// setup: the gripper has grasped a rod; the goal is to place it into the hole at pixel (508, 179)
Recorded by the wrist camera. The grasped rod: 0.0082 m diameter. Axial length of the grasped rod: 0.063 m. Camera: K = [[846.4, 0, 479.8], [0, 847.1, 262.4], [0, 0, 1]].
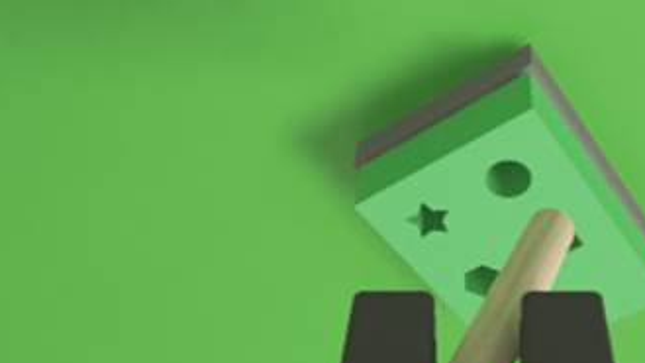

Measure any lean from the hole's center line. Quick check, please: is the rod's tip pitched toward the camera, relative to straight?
No
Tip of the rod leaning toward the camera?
No
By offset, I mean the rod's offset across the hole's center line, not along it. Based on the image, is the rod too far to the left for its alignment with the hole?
No
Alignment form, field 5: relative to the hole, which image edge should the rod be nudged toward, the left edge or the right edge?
Left edge
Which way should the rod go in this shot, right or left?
It should go left.
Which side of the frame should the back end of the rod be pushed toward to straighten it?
Right
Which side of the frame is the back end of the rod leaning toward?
Left
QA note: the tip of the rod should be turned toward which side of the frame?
Left
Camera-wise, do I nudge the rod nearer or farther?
farther
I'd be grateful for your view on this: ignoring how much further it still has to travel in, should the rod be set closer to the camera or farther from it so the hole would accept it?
farther
